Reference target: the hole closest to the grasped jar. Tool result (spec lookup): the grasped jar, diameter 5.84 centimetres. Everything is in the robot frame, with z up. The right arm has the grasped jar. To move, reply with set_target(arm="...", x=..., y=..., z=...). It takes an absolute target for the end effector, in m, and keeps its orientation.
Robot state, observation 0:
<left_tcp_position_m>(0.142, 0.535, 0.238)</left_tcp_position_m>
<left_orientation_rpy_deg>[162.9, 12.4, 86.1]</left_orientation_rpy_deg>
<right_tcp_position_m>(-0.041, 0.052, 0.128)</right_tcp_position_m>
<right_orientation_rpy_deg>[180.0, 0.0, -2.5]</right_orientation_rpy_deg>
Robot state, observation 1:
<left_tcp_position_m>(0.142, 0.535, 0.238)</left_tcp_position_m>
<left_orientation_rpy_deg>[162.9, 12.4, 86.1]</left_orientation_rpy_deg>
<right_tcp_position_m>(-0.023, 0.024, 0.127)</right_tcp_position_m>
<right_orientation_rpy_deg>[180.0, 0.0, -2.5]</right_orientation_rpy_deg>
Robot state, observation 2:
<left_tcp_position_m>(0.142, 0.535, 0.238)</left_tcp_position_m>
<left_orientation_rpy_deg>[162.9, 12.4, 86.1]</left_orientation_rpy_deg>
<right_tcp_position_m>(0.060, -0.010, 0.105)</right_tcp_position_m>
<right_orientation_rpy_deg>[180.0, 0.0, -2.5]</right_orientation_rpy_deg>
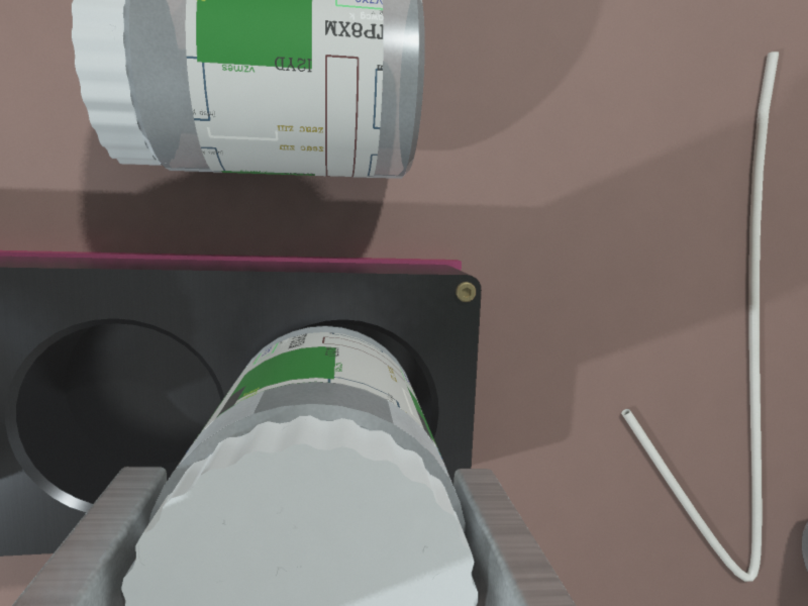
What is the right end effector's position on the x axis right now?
0.060
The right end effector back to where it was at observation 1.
set_target(arm="right", x=-0.023, y=0.024, z=0.127)
